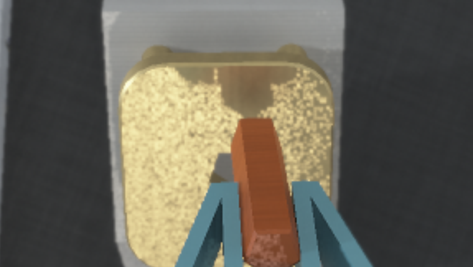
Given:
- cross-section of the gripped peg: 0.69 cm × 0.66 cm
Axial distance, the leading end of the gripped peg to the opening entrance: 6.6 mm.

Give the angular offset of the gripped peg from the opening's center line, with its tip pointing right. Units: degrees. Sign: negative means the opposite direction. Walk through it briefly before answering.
Tip at [255, 136]
30 mm back along its center line: [270, 236]
If it were straight, that would be at [266, 257]
The difference has a component of 6.0 px right
At about 8.44 px/mm, that's 6.0 / 8.44 = 0.7 mm
Its tail end leans asin(0.7 / 30) = 1° that way, so its tip points left
So: -1
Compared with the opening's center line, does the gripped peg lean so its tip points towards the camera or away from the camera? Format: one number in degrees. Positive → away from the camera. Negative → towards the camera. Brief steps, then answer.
Tip at [255, 136]
30 mm back along its center line: [270, 236]
If it were straight, that would be at [266, 257]
The difference has a component of 19.7 px towards the camera
At about 7.08 px/mm, that's 19.7 / 7.08 = 2.8 mm
Its tail end leans asin(2.8 / 30) = 5° that way, so its tip points away from the camera
So: 5
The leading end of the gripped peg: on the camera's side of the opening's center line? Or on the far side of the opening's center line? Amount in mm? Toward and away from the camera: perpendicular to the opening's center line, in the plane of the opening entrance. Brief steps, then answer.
Tip at [255, 136], opening at [236, 173]
Gap along the axis ≈ 6.6 mm
Pushed straight in, it lands at [253, 114]
Its miss has a component of 57.2 px towards the camera
Scale that way ≈ 6.2 px/mm
Offset = 57.2 / 6.2 = 9.2 mm
So: 9.2 mm to the camera's side
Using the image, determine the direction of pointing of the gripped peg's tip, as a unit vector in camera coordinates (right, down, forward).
[-0.10, -0.47, 0.88]
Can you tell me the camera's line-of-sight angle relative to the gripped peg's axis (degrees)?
23
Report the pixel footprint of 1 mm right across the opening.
7.0
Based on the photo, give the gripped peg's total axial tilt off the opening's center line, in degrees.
6
